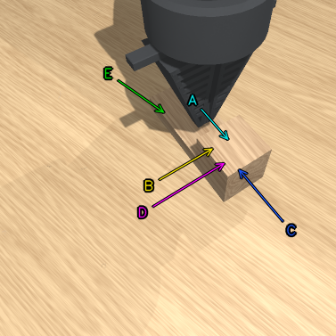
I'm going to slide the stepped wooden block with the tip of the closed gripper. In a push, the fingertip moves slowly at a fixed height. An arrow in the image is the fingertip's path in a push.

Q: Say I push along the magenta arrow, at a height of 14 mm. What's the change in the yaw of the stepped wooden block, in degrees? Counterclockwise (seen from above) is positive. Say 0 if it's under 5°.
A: 25
